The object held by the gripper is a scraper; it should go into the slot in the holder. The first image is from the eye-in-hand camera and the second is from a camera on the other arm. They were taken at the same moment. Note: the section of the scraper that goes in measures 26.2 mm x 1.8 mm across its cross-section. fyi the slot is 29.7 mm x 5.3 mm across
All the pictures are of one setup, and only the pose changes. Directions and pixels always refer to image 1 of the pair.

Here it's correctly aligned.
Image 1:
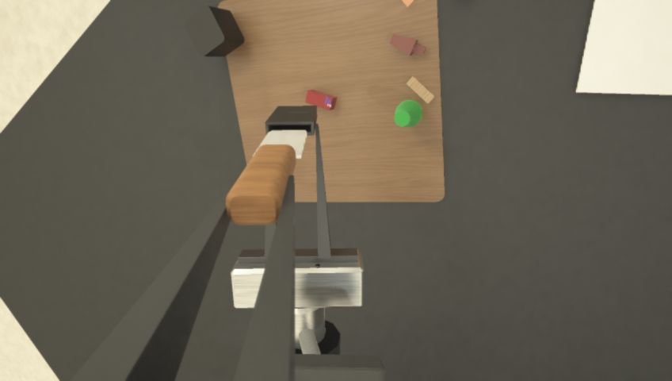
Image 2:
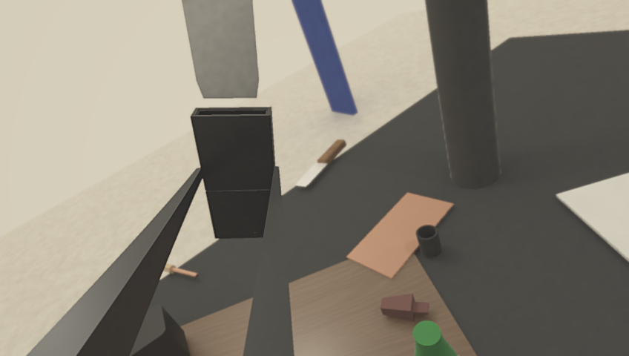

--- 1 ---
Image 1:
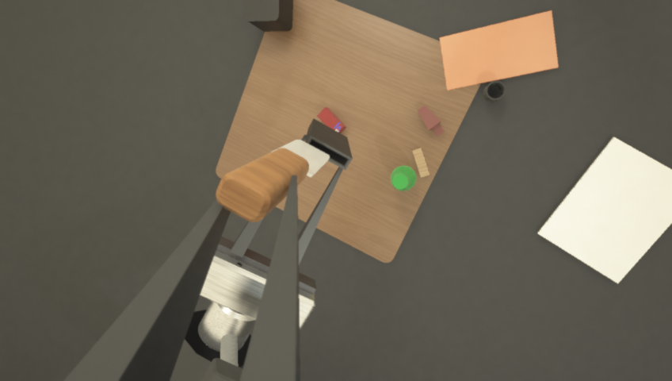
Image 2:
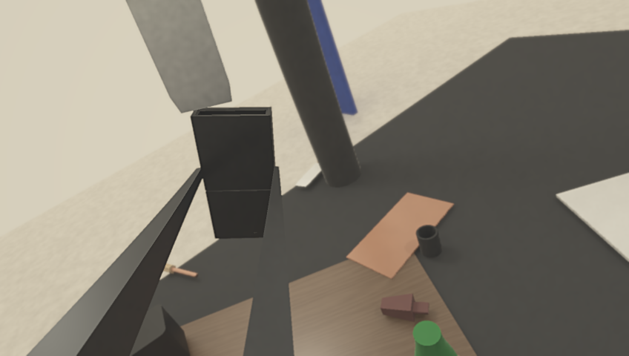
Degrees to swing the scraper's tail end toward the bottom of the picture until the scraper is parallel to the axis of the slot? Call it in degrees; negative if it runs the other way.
6

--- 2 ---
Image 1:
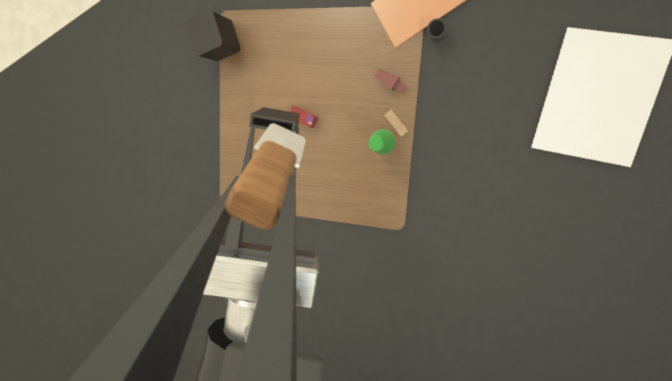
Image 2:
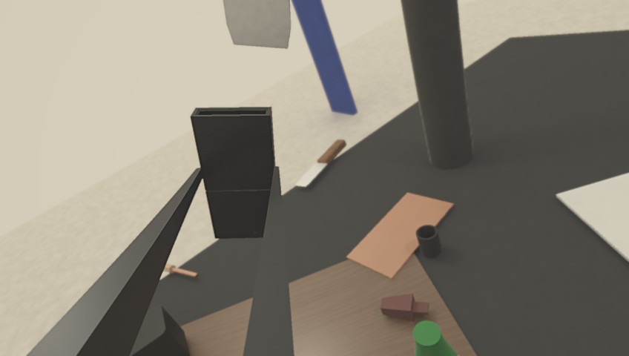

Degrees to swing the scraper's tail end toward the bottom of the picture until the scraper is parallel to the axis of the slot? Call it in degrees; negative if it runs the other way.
-5

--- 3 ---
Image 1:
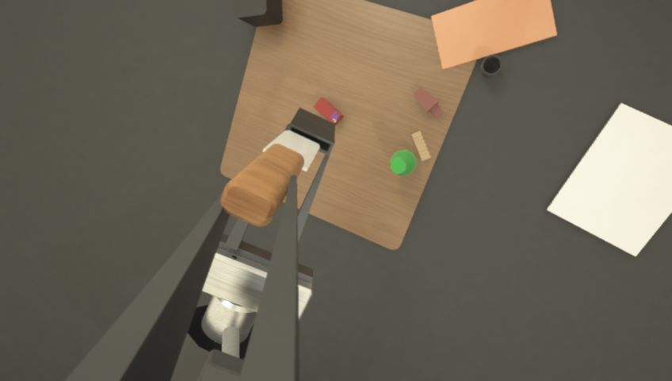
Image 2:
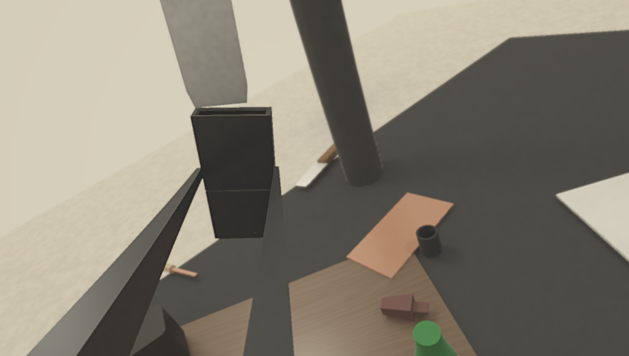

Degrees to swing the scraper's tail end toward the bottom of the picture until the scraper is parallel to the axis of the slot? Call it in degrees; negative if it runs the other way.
2
